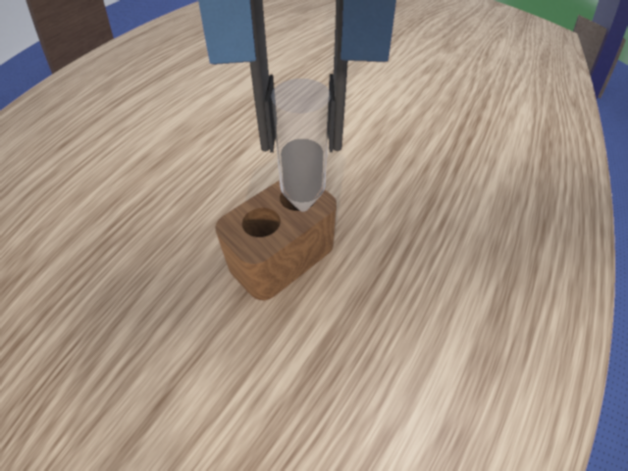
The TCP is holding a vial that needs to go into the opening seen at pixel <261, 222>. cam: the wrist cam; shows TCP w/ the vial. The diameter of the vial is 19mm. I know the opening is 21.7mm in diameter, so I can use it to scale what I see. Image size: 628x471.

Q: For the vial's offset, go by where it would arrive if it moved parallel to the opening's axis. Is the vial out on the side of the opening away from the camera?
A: No

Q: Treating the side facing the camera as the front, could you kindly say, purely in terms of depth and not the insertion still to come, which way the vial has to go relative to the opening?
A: Toward the back

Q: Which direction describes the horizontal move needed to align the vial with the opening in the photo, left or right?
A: Left

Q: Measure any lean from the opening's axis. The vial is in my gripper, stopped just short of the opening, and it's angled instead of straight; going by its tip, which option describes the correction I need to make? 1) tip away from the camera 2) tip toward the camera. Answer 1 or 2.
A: 2

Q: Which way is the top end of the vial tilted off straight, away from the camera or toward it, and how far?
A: Toward the camera, 8 degrees

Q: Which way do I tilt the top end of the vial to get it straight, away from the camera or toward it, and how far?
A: Away from the camera, 8 degrees
